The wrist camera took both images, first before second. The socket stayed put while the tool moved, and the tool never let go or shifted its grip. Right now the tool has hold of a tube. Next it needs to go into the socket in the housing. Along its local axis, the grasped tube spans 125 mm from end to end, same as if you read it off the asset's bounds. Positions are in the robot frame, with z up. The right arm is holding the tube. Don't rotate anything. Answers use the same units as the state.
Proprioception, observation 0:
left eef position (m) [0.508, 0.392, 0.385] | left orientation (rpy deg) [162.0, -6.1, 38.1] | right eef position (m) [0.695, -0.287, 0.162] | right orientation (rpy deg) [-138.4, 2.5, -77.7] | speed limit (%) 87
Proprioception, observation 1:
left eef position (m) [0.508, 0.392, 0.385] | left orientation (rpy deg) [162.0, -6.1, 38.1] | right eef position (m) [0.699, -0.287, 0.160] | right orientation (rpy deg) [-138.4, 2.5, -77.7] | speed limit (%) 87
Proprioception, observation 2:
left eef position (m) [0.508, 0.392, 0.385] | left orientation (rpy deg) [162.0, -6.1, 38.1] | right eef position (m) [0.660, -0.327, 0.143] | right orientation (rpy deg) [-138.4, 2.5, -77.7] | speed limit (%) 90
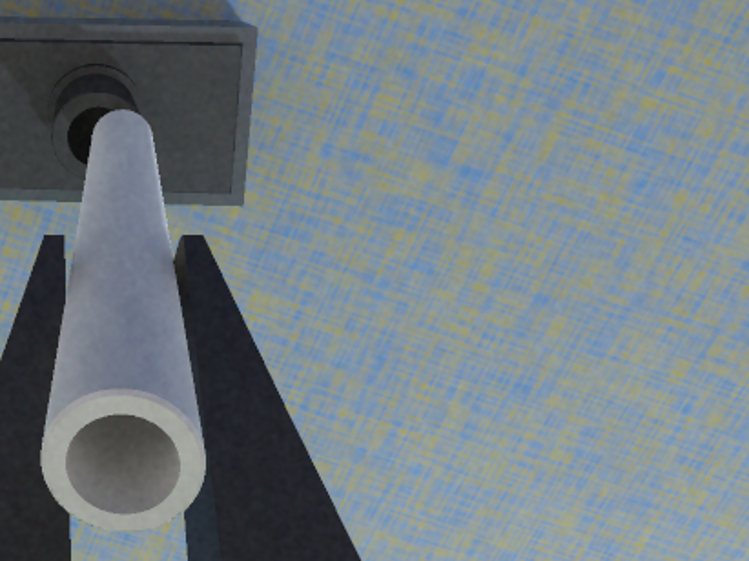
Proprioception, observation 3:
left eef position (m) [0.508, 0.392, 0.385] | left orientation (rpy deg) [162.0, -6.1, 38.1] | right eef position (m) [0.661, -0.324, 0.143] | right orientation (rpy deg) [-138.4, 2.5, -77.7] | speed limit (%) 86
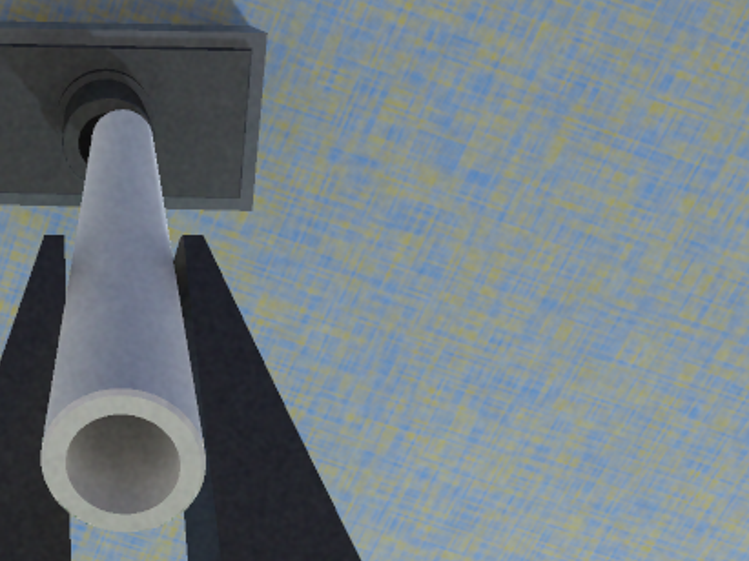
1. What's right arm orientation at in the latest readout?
[-138.4, 2.5, -77.7]
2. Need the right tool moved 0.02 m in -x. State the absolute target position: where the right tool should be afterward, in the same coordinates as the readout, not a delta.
[0.641, -0.324, 0.143]
